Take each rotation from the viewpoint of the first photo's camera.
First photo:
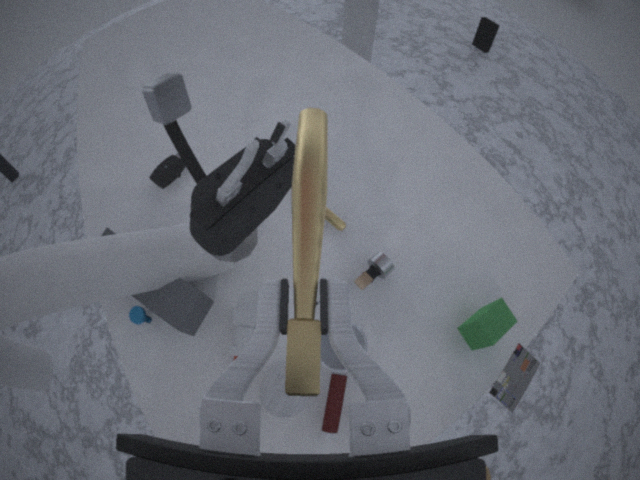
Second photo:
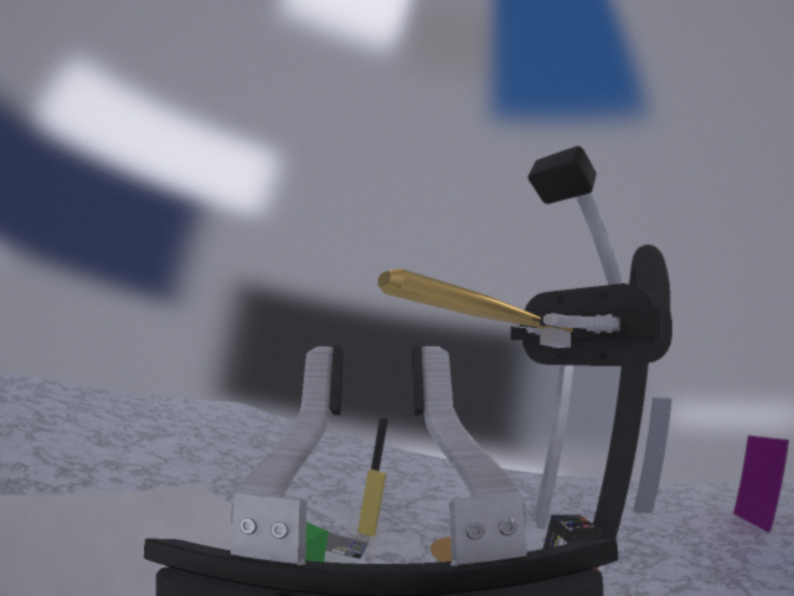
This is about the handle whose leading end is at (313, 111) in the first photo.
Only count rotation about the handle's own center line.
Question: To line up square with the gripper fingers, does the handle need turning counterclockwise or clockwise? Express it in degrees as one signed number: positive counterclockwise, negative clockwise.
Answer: 4
